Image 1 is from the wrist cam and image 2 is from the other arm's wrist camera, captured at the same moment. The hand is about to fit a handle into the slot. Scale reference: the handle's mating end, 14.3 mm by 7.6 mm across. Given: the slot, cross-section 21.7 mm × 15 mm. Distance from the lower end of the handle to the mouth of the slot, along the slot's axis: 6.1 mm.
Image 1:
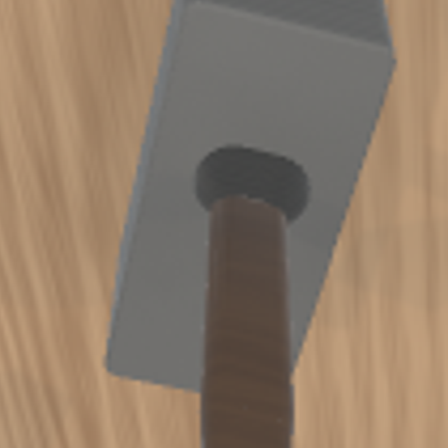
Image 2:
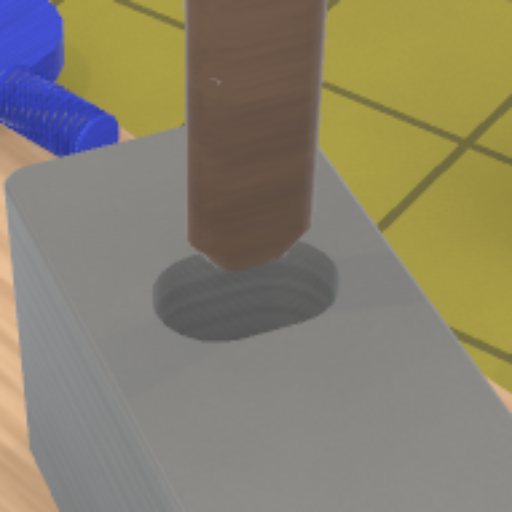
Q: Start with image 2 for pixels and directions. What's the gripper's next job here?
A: It's lined up and straight, so slide it straight in.
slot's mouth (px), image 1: (252, 187)
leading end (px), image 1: (248, 209)
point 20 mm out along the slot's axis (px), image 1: (252, 242)
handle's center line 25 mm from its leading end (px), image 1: (248, 282)
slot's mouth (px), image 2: (246, 288)
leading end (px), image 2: (249, 253)
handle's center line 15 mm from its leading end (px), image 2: (252, 139)
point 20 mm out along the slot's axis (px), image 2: (250, 139)
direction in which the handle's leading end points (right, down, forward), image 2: [0.03, 0.61, 0.79]
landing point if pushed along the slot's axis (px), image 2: (247, 296)
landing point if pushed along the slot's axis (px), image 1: (248, 193)
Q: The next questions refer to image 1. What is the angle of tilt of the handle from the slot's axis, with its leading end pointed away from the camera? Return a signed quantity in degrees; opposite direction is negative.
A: 0
